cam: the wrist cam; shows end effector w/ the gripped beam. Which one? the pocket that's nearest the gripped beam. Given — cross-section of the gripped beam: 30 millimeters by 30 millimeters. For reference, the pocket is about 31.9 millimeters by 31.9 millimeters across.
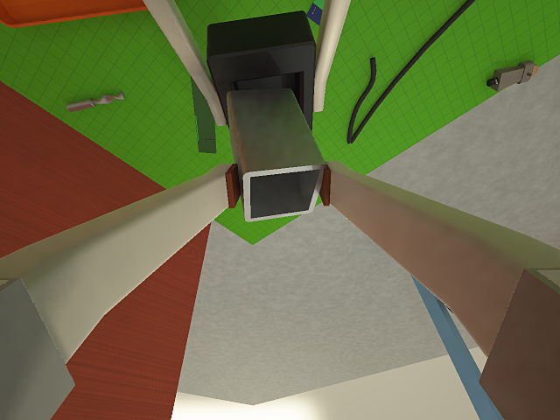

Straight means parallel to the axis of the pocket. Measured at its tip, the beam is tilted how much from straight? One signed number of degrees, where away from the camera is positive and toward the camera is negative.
+6.0°
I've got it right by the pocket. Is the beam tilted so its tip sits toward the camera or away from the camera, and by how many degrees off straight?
Tip away from the camera, 6.0°
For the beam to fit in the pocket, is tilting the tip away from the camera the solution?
No
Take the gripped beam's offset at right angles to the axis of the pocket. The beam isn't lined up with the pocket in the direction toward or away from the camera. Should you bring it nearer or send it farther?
Farther
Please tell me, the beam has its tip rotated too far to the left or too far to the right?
Too far to the left.
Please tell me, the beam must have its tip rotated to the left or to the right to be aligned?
To the right.
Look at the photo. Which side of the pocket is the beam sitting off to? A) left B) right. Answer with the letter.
A
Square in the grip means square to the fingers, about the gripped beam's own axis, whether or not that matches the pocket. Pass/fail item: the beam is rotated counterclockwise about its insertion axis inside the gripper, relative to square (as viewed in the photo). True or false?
False
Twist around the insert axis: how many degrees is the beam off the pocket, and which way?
10.2°, clockwise
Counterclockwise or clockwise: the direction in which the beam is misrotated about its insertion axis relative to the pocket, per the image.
clockwise
